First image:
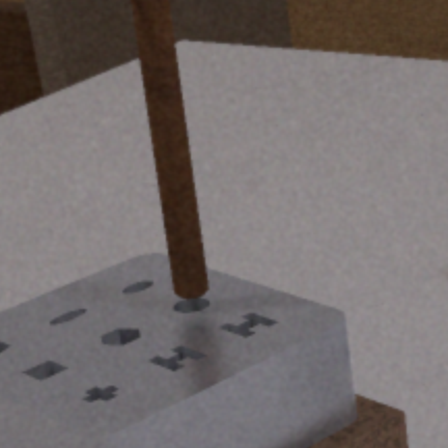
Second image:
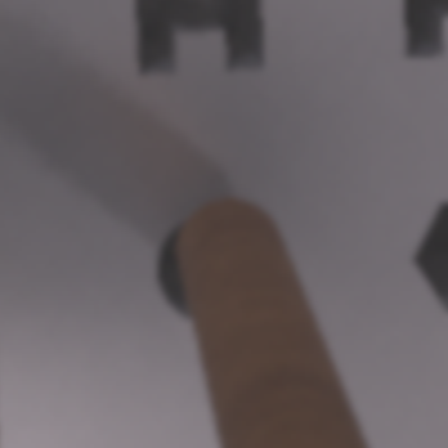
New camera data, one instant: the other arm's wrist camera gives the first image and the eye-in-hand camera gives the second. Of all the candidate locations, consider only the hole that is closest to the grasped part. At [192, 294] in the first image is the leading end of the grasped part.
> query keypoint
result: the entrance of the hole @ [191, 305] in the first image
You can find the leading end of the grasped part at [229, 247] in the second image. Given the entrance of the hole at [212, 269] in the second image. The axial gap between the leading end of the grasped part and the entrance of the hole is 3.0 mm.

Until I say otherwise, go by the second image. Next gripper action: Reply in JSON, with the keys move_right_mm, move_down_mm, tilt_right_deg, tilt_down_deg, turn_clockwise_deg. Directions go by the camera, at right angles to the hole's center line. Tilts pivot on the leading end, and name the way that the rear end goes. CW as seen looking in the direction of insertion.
{"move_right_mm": -0.8, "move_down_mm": 2.0, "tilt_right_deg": 2, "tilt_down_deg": -1, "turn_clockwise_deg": 0}
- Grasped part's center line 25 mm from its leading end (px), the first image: [173, 161]
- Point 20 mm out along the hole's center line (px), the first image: [174, 202]
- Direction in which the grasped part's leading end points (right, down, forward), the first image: [0.07, 0.90, 0.43]
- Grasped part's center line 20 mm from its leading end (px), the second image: [258, 339]
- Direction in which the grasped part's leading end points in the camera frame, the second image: [0.04, -0.01, 1.00]
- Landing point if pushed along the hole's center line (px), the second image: [224, 237]
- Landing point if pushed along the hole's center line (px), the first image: [194, 309]

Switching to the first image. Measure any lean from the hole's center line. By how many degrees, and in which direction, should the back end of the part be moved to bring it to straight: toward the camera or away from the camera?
2°, toward the camera

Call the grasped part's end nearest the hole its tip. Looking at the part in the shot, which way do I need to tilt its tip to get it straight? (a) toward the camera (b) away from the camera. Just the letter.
b
